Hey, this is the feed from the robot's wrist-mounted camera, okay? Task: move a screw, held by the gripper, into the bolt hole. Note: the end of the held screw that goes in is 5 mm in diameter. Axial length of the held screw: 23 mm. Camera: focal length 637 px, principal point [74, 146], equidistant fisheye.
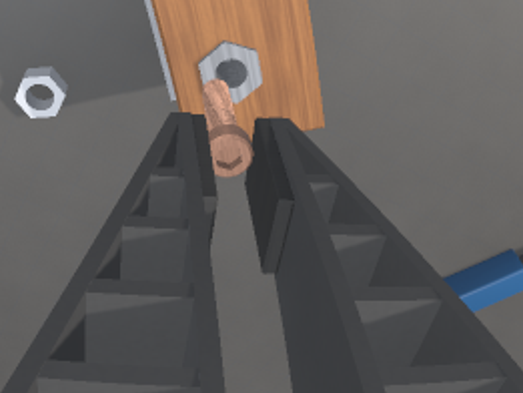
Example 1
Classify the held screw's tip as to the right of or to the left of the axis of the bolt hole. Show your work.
Tip at [215, 90], bolt hole at [231, 73]
Gap along the axis ≈ 10.6 mm
Pushed straight in, it lands at [210, 67]
Its miss has a component of 18.9 px left
Scale that way ≈ 5.0 px/mm
Offset = 18.9 / 5.0 = 3.8 mm
=> Left
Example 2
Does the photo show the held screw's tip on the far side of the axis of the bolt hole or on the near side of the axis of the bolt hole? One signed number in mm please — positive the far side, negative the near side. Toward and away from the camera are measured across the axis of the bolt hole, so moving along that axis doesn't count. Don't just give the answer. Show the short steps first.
Tip at [215, 90], bolt hole at [231, 73]
Gap along the axis ≈ 10.6 mm
Pushed straight in, it lands at [210, 67]
Its miss has a component of 11.5 px to the near side
Scale that way ≈ 4.58 px/mm
Offset = 11.5 / 4.58 = 2.5 mm
=> -2.5
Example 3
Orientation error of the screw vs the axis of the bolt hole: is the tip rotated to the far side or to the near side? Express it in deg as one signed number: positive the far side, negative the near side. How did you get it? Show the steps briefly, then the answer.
If it were straight, the screw would be seen about 26° from end-on
It's seen about 27° from end-on
Its tail end leans 27 - 26 = 1° to the far side, so its tip points to the near side
=> -1
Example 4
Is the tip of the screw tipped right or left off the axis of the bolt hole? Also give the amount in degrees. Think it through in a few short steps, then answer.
Tip at [215, 90]
20 mm back along its center line: [226, 148]
If it were straight, that would be at [227, 146]
The difference has a component of 0.6 px left
At about 6.37 px/mm, that's 0.6 / 6.37 = 0.1 mm
Its tail end leans asin(0.1 / 20) = 0° that way
=> 0 deg
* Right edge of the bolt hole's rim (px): [246, 69]
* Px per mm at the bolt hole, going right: 5.0
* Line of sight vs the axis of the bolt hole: 25 deg
